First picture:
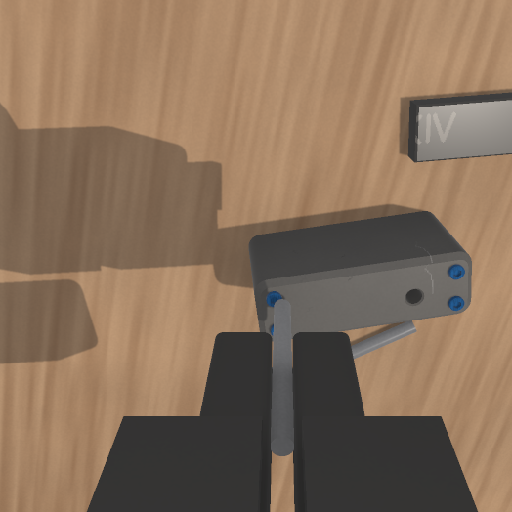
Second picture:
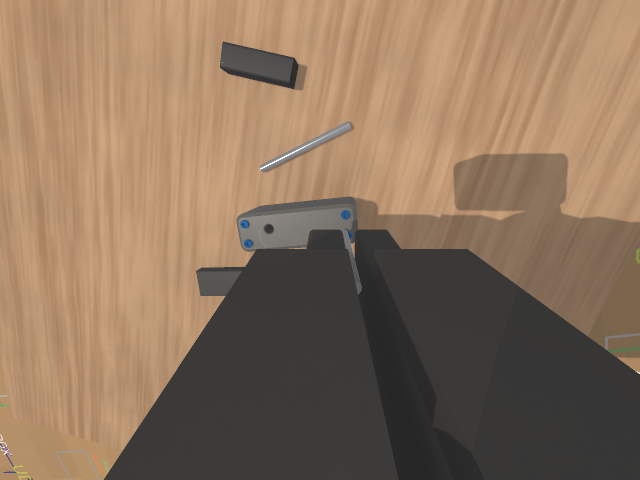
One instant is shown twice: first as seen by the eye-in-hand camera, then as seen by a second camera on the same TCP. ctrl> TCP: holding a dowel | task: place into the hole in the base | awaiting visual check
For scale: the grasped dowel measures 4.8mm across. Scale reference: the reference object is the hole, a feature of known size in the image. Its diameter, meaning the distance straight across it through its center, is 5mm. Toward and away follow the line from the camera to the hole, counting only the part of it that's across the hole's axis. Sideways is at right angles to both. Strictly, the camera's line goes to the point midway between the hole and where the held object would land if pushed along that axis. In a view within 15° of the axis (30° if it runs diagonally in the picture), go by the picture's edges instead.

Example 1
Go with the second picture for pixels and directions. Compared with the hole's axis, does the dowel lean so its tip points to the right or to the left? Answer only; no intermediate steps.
left
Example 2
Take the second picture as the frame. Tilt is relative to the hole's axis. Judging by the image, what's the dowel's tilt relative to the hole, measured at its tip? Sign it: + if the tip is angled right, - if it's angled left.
-5.9°
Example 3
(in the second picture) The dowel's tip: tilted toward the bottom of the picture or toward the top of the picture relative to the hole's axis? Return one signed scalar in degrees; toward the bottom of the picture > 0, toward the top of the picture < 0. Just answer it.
-3.3
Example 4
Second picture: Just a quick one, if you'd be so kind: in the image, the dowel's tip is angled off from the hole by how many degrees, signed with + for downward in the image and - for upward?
-3.3°
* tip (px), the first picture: (282, 306)
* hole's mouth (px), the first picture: (414, 297)
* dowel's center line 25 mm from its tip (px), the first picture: (282, 353)
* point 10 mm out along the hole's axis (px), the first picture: (425, 315)
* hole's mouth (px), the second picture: (268, 229)
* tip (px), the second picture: (343, 233)
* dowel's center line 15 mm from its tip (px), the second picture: (345, 243)
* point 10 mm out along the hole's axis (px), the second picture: (263, 233)
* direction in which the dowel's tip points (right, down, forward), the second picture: [0.02, -0.31, 0.95]
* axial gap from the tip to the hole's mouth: 2.8 mm
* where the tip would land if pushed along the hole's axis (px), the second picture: (343, 232)
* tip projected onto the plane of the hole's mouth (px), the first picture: (281, 301)
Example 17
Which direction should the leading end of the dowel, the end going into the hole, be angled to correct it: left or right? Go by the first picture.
left
